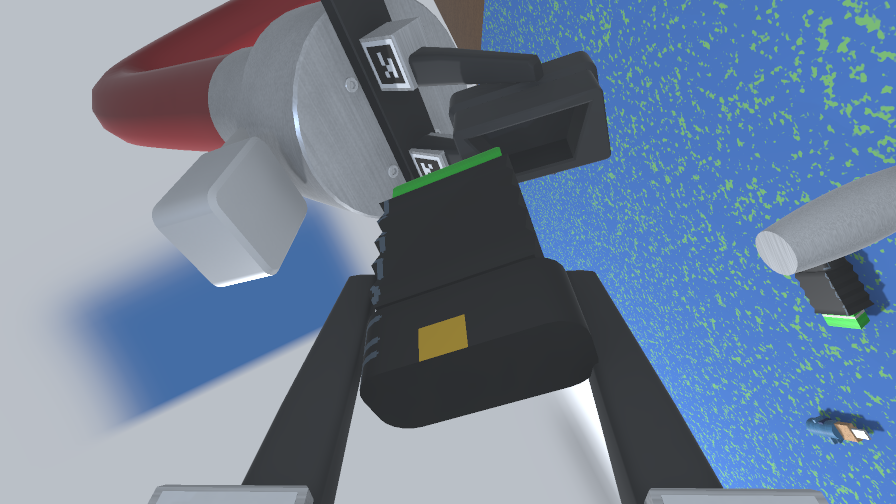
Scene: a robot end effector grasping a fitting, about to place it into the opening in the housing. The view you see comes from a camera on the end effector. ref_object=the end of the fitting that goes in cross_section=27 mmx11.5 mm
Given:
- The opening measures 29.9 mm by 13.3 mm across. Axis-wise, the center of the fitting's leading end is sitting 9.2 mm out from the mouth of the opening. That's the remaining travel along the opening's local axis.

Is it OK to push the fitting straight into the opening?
Not yet. Tilt the fitting's rear end 5.2 deg left, pivoting on its leading end. Twist it 2.9 deg clockwise, as seen from its rear end. Shift the fitting 20 mm right and 3 mm towards the camera. Then guide it straight in.
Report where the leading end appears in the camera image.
[453, 185]
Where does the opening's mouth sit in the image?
[532, 146]
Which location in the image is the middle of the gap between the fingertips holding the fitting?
[470, 279]
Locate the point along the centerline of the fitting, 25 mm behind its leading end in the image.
[461, 248]
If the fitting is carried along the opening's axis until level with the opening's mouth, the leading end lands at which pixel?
[454, 166]
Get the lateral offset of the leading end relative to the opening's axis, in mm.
20
